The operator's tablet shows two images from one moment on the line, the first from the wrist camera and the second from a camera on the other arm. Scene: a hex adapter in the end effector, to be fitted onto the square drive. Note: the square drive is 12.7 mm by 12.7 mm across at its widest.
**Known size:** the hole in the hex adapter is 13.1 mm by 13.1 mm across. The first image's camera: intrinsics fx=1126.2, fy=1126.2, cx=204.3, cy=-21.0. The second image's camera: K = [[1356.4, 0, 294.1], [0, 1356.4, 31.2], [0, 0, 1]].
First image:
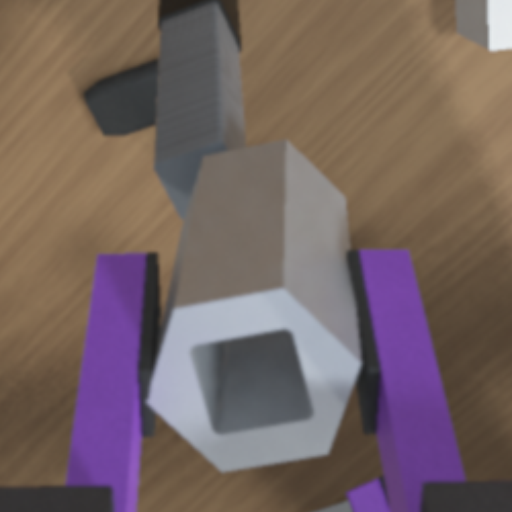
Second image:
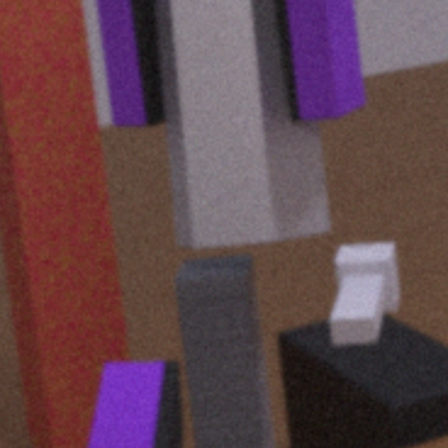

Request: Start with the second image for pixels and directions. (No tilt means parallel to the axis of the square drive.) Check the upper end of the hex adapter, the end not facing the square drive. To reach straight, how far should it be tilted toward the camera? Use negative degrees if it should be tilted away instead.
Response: 12°
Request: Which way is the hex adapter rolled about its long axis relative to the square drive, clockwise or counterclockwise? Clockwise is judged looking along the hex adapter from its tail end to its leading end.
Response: Clockwise
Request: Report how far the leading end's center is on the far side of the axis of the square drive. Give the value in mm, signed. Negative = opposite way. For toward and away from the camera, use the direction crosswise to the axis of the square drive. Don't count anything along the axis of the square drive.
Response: -6.8
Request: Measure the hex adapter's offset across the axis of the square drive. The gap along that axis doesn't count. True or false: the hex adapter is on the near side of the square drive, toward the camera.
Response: True
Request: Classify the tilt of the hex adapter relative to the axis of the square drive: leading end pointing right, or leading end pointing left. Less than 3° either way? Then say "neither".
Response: neither
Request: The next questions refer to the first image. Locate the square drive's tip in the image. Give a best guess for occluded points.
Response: [202, 181]
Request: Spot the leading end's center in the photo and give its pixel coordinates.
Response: [262, 213]
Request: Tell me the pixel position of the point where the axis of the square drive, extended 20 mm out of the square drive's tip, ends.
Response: [203, 261]
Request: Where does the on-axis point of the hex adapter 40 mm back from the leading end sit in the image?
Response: [253, 356]
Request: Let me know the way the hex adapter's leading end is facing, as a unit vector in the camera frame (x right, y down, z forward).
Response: [0.08, -0.26, 0.96]
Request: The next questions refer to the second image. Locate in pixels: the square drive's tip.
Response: [214, 267]
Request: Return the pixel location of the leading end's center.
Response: [252, 240]
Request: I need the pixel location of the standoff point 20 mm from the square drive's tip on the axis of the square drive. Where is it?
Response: [200, 157]
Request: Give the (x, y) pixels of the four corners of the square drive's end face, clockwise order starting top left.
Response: [184, 259], [253, 253], [245, 275], [173, 281]
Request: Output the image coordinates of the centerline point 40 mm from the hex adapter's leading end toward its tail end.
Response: [230, 10]
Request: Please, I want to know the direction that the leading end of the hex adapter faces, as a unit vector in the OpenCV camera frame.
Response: [0.10, 0.99, -0.09]
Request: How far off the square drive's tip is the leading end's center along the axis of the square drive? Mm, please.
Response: 5.9 mm
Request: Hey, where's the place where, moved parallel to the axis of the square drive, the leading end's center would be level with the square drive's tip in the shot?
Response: [256, 273]
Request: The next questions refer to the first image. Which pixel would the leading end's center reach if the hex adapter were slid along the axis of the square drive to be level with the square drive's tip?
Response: [260, 191]
